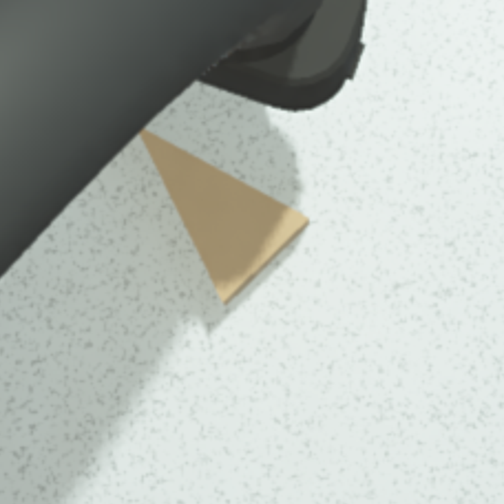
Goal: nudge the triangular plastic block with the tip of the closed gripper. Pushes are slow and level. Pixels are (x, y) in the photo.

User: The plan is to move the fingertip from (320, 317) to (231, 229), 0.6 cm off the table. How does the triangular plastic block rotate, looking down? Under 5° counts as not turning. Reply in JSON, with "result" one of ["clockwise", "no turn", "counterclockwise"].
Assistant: {"result": "no turn"}
